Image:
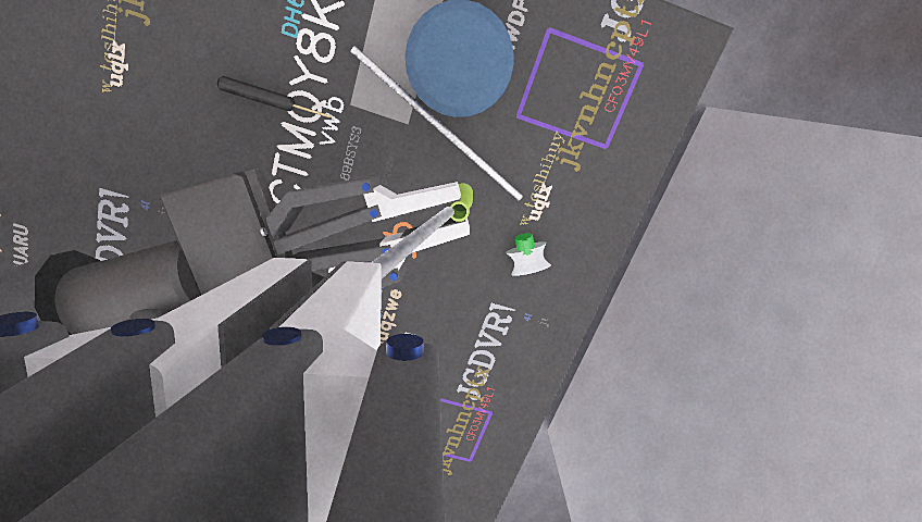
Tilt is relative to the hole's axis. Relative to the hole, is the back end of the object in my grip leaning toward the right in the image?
No
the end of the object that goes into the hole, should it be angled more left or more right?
left
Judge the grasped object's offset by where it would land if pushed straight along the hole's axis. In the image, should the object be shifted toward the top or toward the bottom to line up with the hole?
Toward the bottom
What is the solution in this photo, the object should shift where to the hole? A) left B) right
B
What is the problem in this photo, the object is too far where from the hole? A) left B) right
A
